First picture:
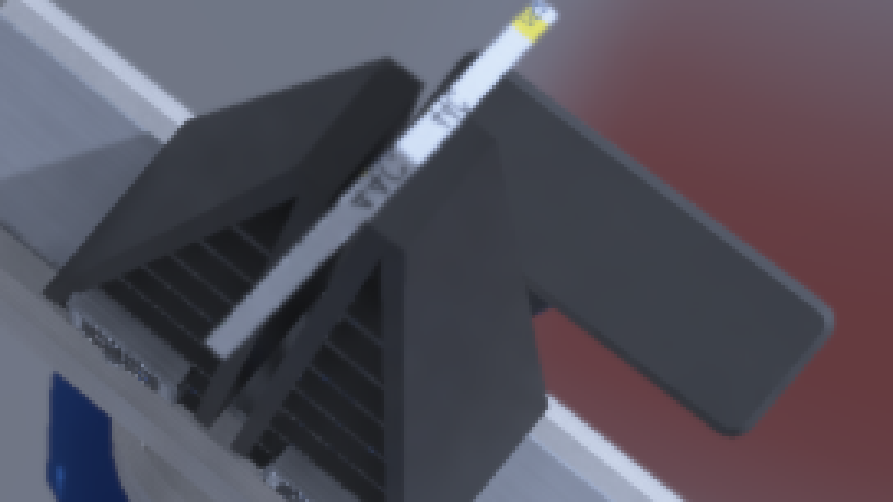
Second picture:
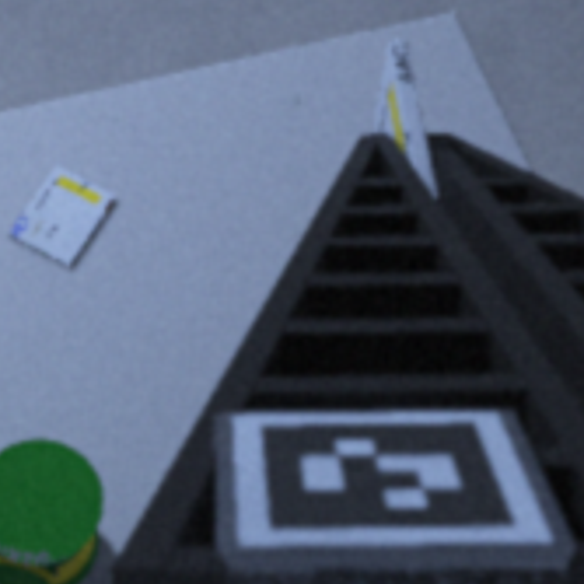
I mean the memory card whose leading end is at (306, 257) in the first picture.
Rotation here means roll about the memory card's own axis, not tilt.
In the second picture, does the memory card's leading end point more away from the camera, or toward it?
Away

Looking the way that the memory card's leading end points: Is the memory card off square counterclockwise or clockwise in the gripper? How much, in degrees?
6° counterclockwise

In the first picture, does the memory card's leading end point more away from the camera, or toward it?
Toward
